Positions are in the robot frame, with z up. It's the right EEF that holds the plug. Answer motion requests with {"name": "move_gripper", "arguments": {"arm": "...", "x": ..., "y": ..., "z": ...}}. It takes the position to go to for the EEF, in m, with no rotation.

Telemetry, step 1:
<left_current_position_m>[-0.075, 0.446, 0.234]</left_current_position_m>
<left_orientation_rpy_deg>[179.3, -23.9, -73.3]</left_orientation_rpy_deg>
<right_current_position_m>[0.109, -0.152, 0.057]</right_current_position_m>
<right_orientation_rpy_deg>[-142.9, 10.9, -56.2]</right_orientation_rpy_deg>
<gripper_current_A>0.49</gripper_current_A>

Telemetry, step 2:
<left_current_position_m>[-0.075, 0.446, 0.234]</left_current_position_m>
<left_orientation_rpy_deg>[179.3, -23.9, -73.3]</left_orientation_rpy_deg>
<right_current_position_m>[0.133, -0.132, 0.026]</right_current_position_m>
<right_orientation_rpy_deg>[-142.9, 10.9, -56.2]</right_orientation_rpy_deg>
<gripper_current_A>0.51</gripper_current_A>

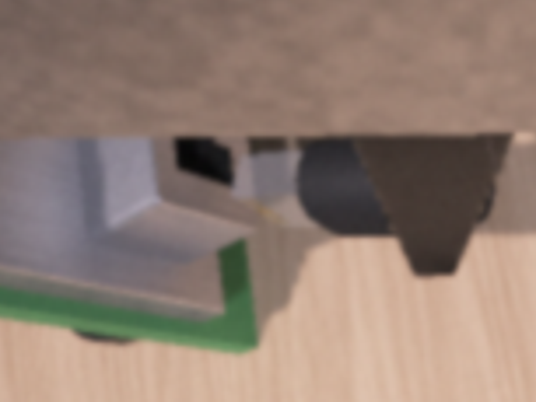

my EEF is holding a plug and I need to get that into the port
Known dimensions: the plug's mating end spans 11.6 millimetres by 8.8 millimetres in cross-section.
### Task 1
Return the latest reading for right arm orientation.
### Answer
[-142.9, 10.9, -56.2]
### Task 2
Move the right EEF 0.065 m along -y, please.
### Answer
{"name": "move_gripper", "arguments": {"arm": "right", "x": 0.133, "y": -0.197, "z": 0.026}}
